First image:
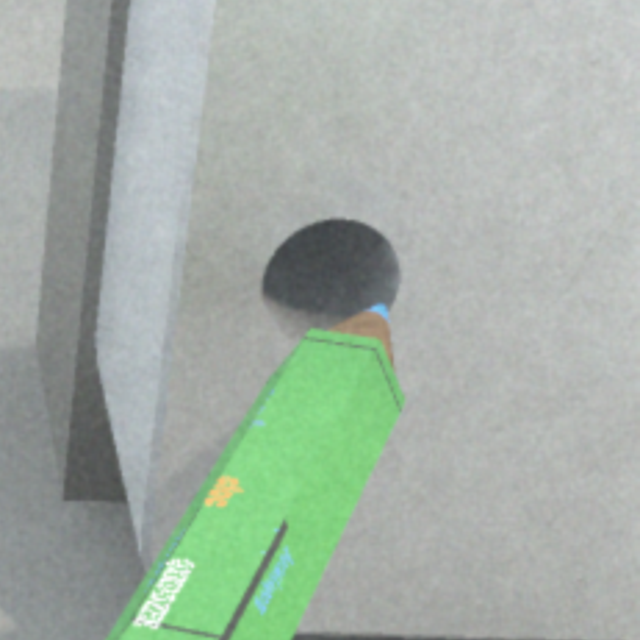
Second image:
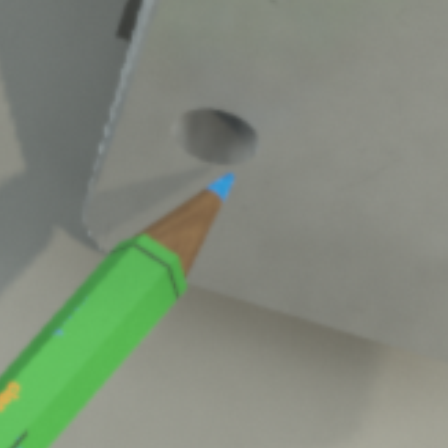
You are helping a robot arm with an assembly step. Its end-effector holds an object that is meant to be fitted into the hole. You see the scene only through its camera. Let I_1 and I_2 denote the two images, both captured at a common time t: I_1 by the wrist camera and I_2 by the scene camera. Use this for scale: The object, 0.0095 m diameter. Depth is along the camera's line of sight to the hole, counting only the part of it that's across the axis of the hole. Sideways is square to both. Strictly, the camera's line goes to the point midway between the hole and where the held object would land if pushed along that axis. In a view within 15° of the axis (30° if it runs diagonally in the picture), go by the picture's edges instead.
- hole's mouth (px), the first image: (330, 283)
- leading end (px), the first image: (380, 310)
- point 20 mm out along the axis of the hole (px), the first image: (379, 388)
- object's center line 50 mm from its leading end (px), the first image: (230, 582)
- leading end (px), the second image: (231, 176)
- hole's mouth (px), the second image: (215, 137)
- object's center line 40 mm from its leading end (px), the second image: (44, 388)
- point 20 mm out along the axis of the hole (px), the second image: (181, 267)
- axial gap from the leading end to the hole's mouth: 4.9 mm
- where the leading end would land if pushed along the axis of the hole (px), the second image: (239, 145)
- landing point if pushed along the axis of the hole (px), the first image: (368, 286)
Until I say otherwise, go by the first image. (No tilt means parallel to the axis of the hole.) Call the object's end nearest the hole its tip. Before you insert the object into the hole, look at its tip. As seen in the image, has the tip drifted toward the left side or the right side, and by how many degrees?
The right side, 17 degrees
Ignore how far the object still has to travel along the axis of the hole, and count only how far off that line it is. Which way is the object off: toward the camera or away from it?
Away from the camera, 1.6 mm.
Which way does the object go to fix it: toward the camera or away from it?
Toward the camera, 1.6 mm.
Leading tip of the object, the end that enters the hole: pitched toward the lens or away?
Away
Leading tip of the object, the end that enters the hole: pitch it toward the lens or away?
Toward the lens
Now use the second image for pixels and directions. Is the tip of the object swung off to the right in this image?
Yes.
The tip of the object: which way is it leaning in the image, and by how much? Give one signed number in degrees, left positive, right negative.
-21°
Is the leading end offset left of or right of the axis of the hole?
right
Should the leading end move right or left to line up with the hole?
left
